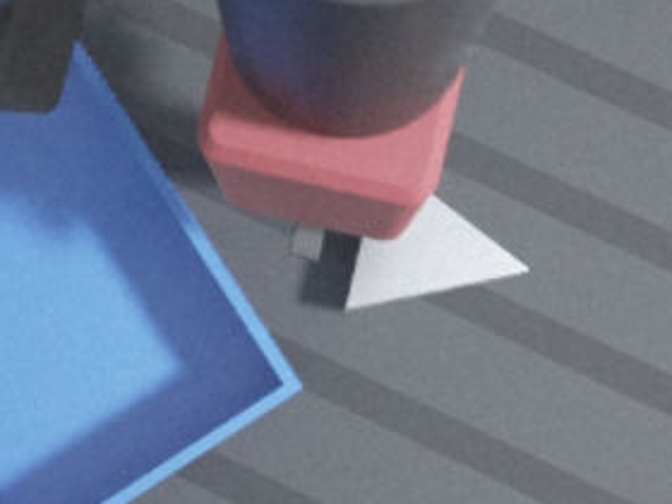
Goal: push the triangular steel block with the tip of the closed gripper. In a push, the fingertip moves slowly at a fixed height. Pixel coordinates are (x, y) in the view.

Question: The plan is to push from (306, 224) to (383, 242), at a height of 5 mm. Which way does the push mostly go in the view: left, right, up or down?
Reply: right

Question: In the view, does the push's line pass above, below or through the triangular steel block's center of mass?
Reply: Through it

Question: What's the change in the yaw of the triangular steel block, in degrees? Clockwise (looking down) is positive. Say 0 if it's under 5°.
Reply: 0
